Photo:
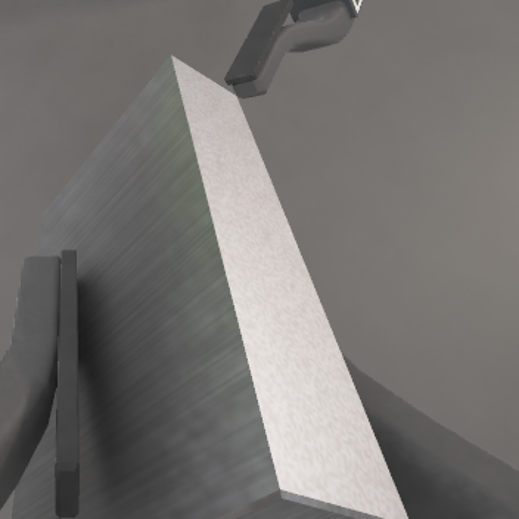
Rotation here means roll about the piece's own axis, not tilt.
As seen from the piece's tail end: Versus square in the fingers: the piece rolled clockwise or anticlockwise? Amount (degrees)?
clockwise, 31 degrees
